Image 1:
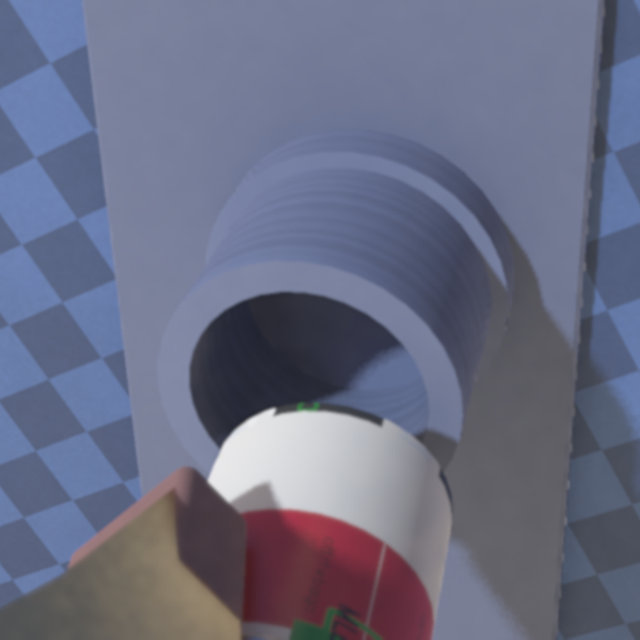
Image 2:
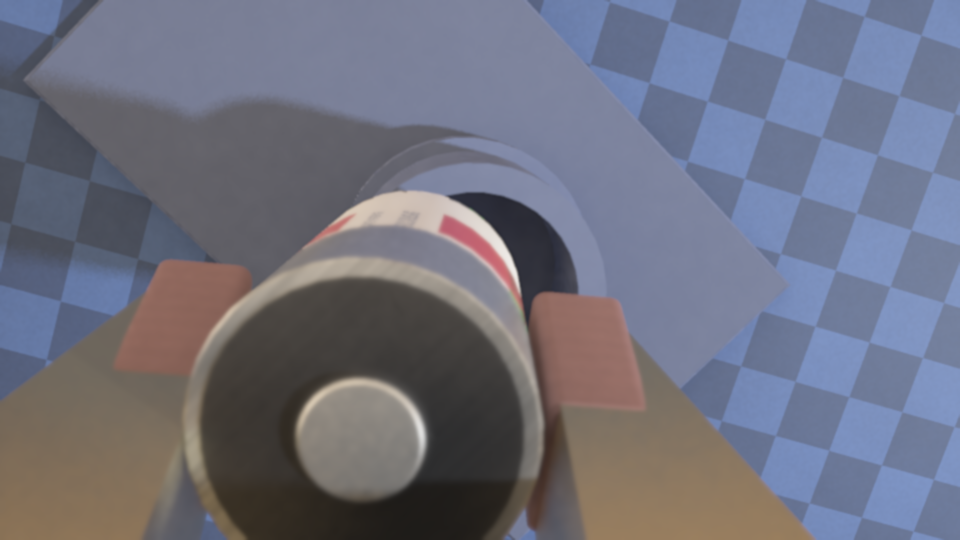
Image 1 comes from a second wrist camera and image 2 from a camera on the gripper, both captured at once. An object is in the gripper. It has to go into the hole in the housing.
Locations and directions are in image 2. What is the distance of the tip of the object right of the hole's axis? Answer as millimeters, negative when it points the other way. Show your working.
Leading end at [411, 297], hole at [474, 296]
Gap along the axis ≈ 7.8 mm
Pushed straight in, it lands at [411, 285]
Its miss has a component of 62.2 px left
Scale that way ≈ 7.77 px/mm
Offset = 62.2 / 7.77 = 8.0 mm
Final answer: -8.0
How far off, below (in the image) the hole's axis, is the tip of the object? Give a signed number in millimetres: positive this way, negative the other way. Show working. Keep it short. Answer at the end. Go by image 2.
Leading end at [411, 297], hole at [474, 296]
Gap along the axis ≈ 7.8 mm
Pushed straight in, it lands at [411, 285]
Its miss has a component of 12.4 px up in the image
Scale that way ≈ 7.61 px/mm
Offset = 12.4 / 7.61 = 1.6 mm
Final answer: -1.6
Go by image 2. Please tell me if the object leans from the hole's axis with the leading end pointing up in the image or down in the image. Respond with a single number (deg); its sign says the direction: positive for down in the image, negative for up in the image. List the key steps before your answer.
Leading end at [411, 297]
50 mm back along its center line: [362, 436]
If it were straight, that would be at [412, 440]
The difference has a component of 4.8 px up in the image
At about 13.26 px/mm, that's 4.8 / 13.26 = 0.4 mm
Its tail end leans asin(0.4 / 50) = 0° that way
Final answer: 0
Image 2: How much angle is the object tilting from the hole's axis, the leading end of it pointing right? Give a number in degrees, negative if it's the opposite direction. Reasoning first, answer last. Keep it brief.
Leading end at [411, 297]
50 mm back along its center line: [362, 436]
If it were straight, that would be at [412, 440]
The difference has a component of 50.0 px left
At about 13.96 px/mm, that's 50.0 / 13.96 = 3.6 mm
Its tail end leans asin(3.6 / 50) = 4° that way, so its leading end points right
Final answer: 4
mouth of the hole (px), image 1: [307, 398]
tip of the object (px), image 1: [332, 496]
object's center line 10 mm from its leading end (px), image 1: [314, 563]
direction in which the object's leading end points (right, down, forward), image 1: [0.14, -0.54, 0.83]
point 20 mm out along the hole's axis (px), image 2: [485, 334]
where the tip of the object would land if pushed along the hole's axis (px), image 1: [349, 452]
